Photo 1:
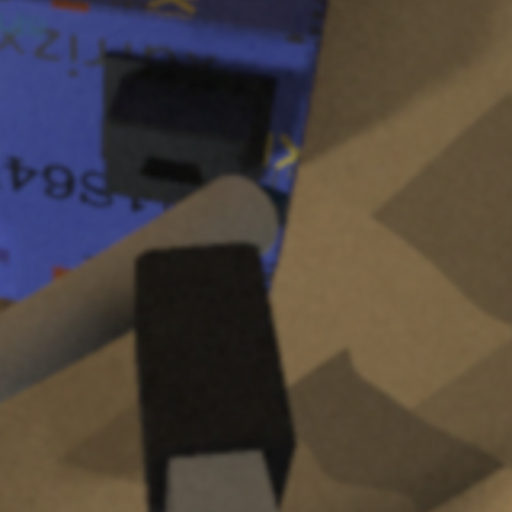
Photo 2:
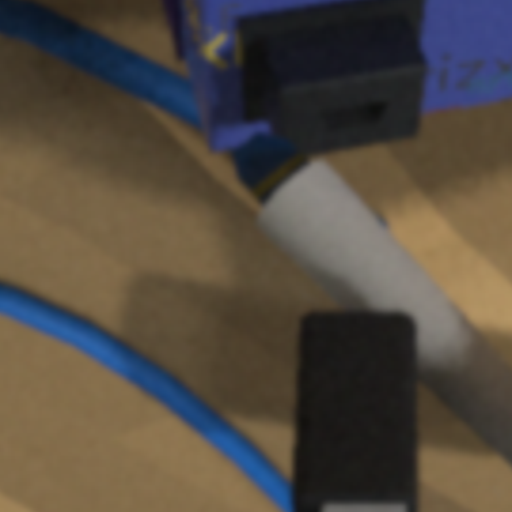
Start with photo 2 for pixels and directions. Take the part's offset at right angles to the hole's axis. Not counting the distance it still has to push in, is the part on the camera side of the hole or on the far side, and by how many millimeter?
On the camera side, 2 mm.
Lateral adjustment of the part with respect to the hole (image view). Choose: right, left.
Right
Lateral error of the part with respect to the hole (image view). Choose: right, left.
Left
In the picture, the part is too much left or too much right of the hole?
Too much left
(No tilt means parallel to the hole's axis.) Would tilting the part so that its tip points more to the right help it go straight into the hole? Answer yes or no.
yes
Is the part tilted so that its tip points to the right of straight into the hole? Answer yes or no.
no
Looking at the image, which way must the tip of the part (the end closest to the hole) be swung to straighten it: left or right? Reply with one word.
right
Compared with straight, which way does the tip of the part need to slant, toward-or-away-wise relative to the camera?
Away from the camera
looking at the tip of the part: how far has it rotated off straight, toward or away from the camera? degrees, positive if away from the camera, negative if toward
-21°
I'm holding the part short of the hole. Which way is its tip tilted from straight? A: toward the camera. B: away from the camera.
A
